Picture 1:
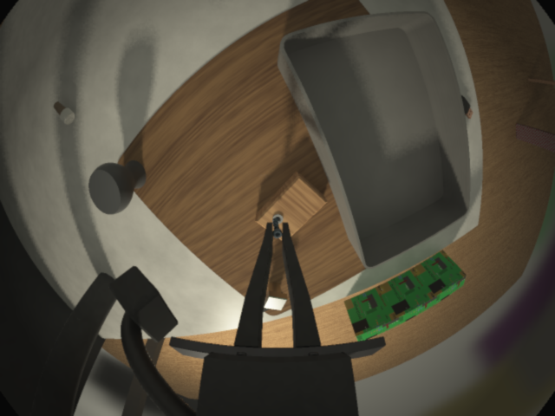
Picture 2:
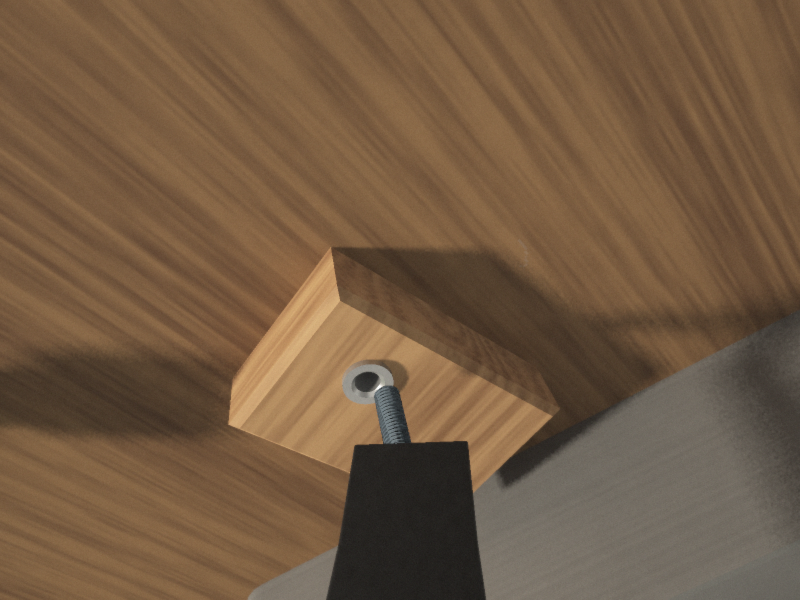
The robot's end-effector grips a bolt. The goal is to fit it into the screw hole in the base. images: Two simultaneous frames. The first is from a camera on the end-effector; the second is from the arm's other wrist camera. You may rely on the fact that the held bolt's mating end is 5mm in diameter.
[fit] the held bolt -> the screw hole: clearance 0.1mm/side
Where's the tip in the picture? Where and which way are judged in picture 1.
(275, 220)
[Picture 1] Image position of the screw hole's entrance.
(277, 219)
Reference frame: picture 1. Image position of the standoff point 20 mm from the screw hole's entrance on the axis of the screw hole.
(278, 230)
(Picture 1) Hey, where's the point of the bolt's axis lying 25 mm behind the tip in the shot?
(277, 234)
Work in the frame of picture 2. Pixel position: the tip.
(386, 394)
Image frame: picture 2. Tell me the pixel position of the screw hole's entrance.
(368, 384)
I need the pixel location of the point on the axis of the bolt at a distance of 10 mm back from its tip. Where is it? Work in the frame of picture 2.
(395, 433)
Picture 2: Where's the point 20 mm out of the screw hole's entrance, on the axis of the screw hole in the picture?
(382, 458)
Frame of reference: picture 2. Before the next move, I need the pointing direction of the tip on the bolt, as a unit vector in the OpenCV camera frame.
[-0.16, -0.57, 0.80]
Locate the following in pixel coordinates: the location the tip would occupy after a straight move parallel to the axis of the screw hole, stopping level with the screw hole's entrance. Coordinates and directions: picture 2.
(381, 371)
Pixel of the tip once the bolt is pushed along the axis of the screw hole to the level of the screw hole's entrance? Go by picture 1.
(274, 216)
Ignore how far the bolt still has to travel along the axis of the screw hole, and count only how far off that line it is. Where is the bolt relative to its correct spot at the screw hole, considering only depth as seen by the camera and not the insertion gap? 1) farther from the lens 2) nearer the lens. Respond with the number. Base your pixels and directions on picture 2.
2
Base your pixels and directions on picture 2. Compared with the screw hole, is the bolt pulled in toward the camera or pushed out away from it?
Pulled in
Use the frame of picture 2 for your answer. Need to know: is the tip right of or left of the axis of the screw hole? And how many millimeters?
Right, 3.1 mm
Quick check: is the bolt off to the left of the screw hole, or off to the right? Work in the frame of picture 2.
It's off to the right.
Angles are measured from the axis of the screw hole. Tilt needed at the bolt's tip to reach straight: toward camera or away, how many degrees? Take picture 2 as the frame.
Away, 3°
